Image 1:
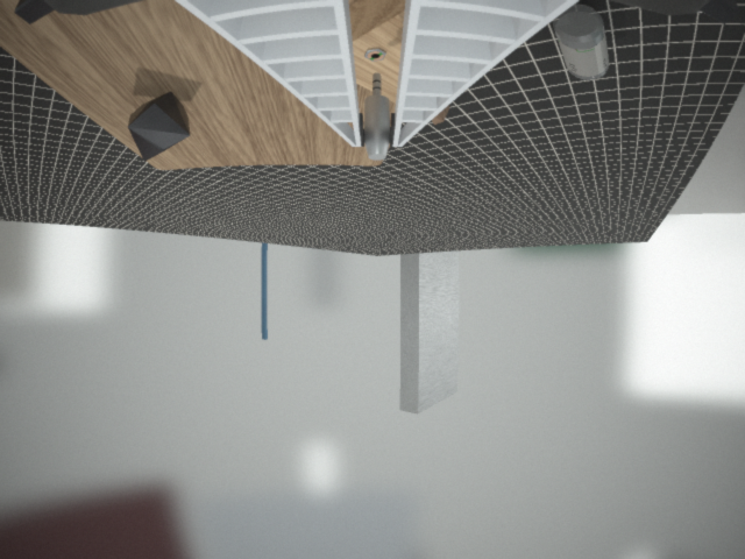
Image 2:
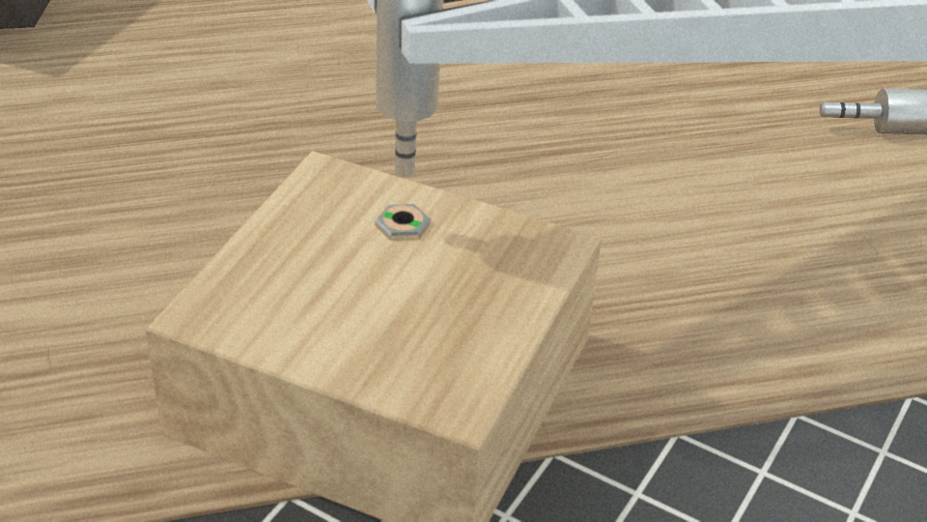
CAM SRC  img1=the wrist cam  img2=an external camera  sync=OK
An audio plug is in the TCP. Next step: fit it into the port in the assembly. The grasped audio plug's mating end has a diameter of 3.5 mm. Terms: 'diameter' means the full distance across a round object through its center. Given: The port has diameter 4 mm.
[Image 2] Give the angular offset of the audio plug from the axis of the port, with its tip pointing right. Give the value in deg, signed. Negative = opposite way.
-1
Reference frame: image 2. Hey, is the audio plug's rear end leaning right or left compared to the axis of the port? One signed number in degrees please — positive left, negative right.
-1
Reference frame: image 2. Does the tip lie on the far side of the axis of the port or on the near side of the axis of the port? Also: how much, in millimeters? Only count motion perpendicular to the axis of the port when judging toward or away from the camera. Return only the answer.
near side, 0.5 mm
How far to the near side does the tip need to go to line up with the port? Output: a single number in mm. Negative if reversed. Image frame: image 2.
-0.5
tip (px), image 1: (376, 74)
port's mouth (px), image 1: (375, 55)
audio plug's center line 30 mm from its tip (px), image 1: (377, 134)
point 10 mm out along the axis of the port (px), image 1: (375, 73)
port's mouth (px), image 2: (403, 218)
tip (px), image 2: (404, 172)
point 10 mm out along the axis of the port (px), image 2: (403, 172)
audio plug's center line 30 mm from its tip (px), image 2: (409, 17)
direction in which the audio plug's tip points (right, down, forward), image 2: [-0.05, 0.76, 0.64]
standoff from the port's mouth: 10.2 mm
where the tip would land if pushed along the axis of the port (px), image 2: (404, 219)
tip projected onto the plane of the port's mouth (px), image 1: (376, 55)
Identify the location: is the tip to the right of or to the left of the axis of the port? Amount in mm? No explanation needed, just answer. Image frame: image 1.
right, 0.6 mm
